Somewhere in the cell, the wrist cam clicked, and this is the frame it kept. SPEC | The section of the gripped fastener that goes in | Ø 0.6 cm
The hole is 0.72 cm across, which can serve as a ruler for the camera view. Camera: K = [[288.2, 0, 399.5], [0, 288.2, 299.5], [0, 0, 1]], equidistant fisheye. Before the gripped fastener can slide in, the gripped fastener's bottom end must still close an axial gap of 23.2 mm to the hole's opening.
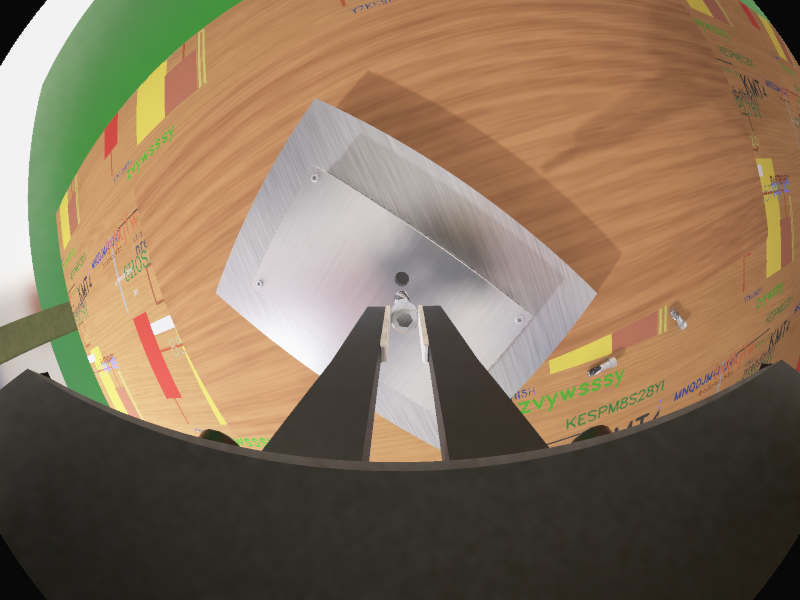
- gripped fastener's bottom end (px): (401, 297)
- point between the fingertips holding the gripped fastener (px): (404, 312)
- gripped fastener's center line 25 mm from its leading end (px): (404, 320)
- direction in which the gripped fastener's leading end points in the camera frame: [-0.04, -0.30, 0.95]
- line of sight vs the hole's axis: 12°
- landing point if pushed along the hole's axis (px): (407, 286)
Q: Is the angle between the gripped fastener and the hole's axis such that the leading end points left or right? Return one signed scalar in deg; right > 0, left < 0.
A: -10
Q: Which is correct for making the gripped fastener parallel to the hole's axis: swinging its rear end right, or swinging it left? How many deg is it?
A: left, 10°
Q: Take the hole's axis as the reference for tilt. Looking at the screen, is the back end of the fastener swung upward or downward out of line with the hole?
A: downward
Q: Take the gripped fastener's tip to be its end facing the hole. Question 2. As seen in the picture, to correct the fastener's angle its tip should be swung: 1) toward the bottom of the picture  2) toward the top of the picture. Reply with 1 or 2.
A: 1
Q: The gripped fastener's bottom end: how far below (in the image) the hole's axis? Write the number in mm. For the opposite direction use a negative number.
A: 3.5
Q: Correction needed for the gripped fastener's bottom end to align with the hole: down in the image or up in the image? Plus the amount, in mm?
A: up, 3.5 mm
